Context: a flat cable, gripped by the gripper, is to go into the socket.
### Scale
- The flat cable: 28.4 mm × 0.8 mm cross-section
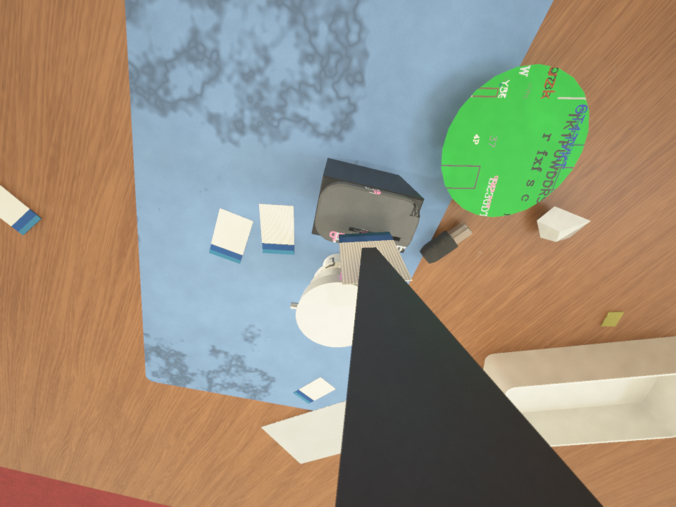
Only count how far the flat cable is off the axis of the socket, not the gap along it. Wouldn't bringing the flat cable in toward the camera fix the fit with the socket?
No
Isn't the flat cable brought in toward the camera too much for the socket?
Yes
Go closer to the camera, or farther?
Farther.
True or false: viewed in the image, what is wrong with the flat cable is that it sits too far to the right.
False
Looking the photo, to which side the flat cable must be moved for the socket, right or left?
Right
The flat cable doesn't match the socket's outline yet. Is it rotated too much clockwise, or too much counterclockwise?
It's rotated too much counterclockwise.
